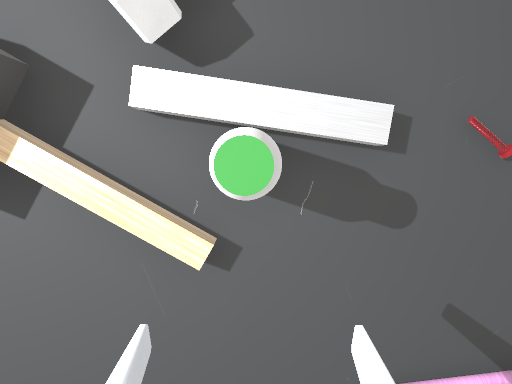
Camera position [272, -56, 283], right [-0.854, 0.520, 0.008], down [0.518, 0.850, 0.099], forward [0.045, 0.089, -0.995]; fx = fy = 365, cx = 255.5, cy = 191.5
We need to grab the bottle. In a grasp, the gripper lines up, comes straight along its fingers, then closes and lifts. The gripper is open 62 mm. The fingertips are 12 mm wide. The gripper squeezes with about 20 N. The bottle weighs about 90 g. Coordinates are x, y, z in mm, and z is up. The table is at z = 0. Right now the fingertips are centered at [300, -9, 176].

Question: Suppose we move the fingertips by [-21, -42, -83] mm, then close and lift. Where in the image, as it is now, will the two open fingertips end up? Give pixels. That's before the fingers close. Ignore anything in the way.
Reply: [184, 171] and [303, 172]

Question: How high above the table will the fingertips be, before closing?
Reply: 93 mm

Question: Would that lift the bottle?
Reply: Yes.
